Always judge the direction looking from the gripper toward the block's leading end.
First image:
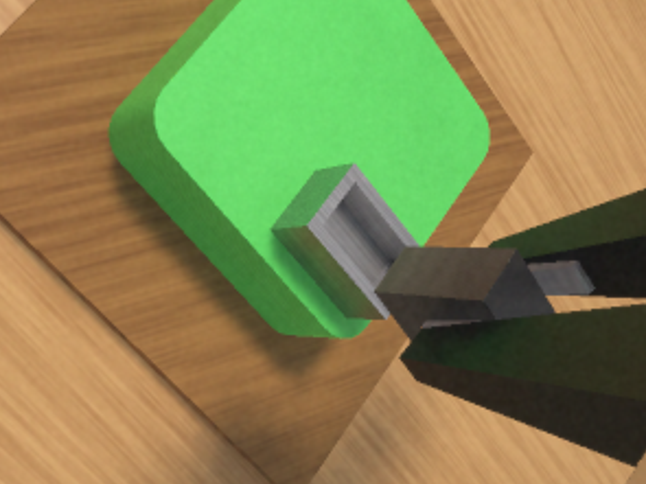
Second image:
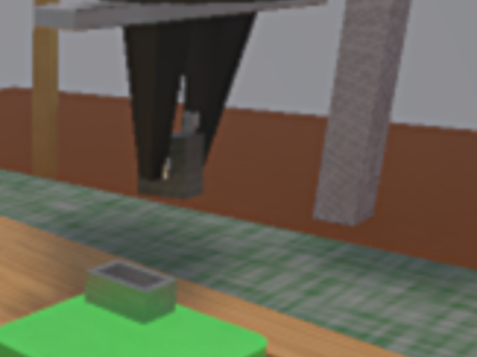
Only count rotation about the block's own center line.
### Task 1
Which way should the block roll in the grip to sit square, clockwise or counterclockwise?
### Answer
clockwise
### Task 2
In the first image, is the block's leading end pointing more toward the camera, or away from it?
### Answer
away
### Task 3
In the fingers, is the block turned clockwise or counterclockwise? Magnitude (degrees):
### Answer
5° counterclockwise
